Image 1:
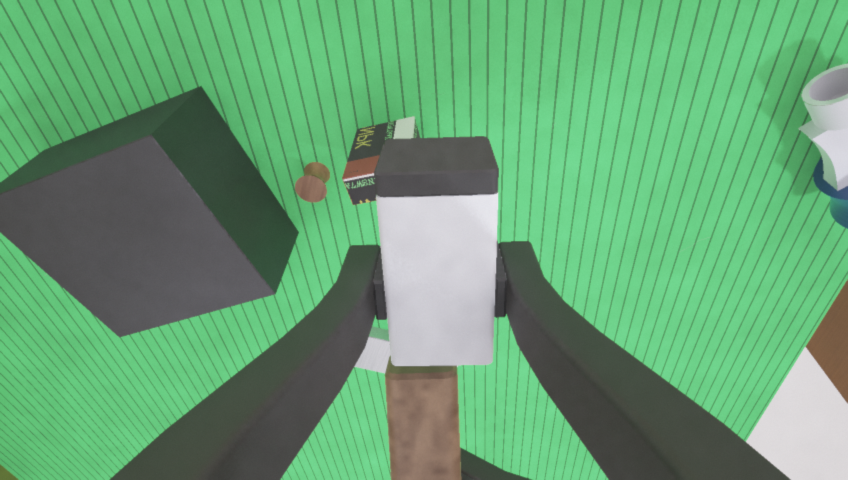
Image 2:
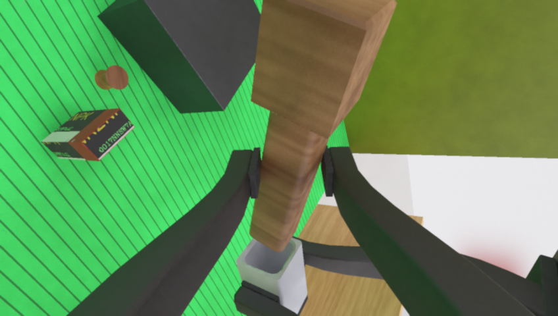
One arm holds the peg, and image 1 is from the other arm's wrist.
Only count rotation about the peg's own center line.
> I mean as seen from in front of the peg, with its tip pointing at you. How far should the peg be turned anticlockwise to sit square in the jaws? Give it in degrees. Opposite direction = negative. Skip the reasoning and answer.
-29
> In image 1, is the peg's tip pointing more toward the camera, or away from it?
Toward
